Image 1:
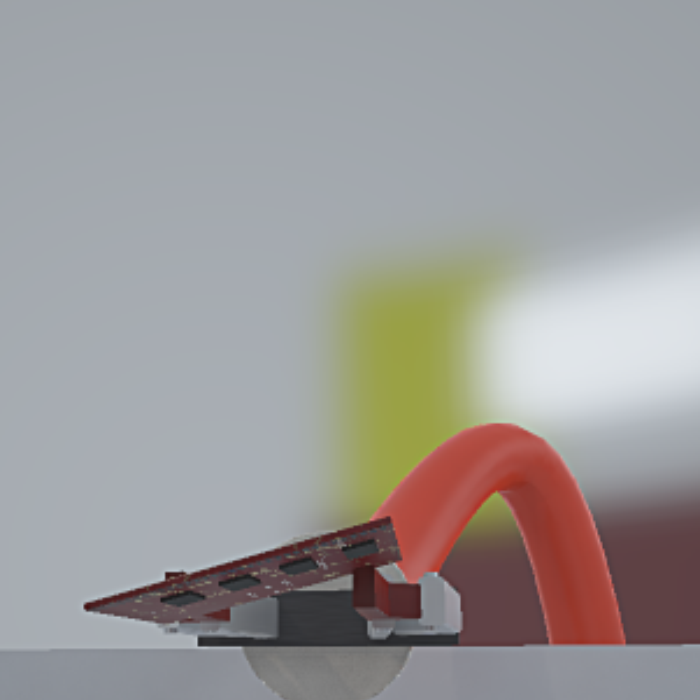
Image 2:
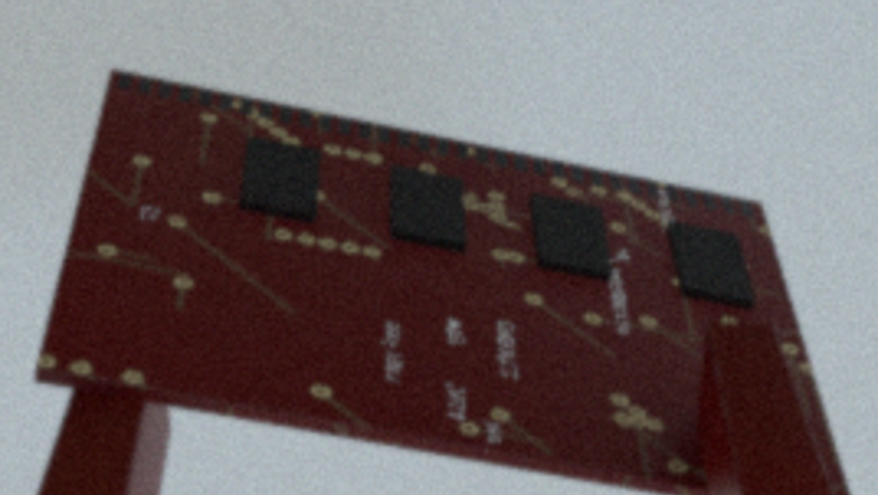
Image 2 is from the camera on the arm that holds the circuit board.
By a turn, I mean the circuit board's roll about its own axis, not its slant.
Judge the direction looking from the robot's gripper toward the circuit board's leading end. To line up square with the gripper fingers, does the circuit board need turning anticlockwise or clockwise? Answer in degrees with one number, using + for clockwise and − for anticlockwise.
-14
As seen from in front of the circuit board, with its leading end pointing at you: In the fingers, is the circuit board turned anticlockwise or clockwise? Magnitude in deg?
14° anticlockwise
